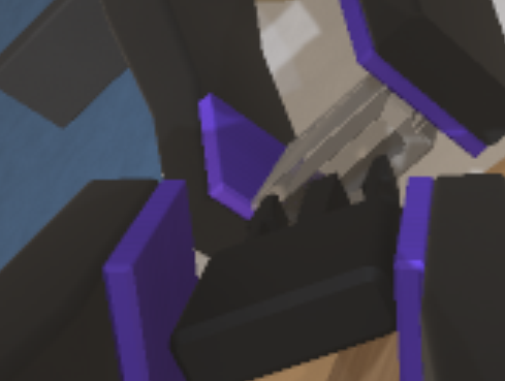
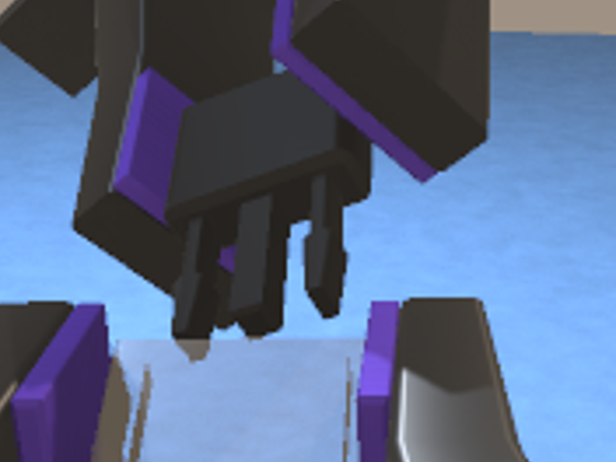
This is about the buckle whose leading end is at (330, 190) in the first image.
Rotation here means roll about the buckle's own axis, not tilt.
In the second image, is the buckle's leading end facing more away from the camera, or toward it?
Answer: Toward
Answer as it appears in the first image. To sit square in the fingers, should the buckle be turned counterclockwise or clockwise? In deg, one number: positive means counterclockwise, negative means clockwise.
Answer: -19
